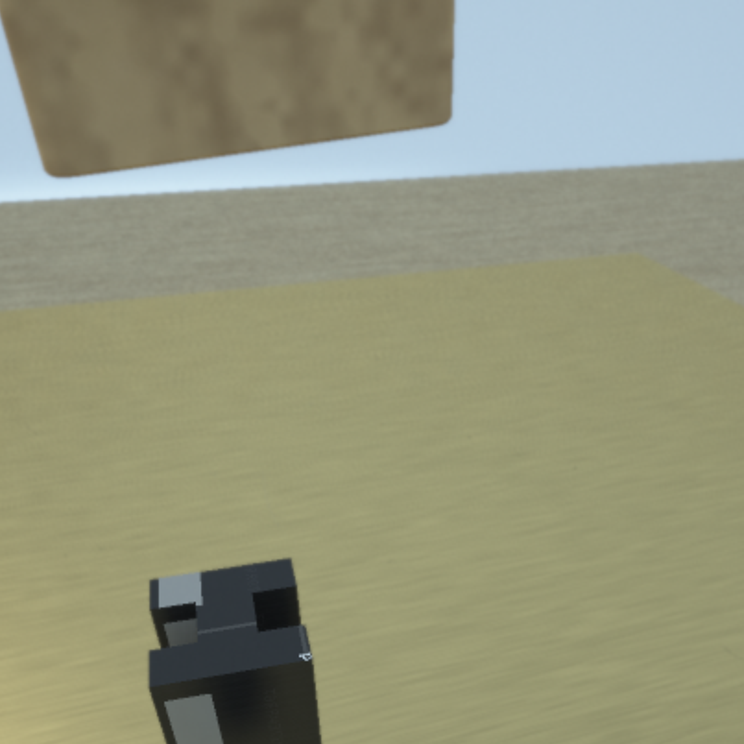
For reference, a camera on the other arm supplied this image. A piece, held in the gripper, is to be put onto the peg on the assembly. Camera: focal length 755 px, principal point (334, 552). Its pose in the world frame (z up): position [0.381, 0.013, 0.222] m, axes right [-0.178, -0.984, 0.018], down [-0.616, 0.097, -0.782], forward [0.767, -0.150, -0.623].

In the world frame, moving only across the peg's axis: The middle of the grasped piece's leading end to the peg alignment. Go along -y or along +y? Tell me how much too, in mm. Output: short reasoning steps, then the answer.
Move right ≈ -9.4 mm, along [0.01, -1.00, 0.07]
Move to the far side ≈ 4.1 mm, along [1.00, 0.01, 0.00]
y: -9.4 × -1.0 + 4.1 × 0.01 = 9.4 mm
=> 9.4 mm +y
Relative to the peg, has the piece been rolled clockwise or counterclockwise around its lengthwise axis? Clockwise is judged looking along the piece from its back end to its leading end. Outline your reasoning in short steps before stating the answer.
Across its leading end, its midline runs from (46, 141) to (393, 95)
Matched to the peg, that would run from (48, 137) to (398, 98)
So it's rolled about 6° counterclockwise
=> Counterclockwise
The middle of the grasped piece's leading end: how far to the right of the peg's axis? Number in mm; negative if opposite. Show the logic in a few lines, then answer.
Leading end at (227, 117), peg at (225, 616)
Gap along the axis ≈ 66.1 mm
Pushed straight on, it lands at (291, 624)
Its miss has a component of 63.2 px right
Scale that way ≈ 6.73 px/mm
Offset = 63.2 / 6.73 = 9.4 mm
=> +9.4
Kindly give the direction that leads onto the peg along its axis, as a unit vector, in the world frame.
[0.00, -0.07, -1.00]
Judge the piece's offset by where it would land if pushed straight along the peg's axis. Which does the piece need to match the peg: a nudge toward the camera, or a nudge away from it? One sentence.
It needs a nudge away from the camera.
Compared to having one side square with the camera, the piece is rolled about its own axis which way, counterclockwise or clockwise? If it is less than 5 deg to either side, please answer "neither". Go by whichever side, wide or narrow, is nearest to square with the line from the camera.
Counterclockwise
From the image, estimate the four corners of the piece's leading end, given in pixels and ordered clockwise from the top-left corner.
(48, 112), (344, 75), (461, 124), (44, 182)
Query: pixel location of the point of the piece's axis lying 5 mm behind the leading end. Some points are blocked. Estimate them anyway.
(218, 53)
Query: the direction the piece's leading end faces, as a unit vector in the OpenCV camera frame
[0.07, 0.77, 0.63]
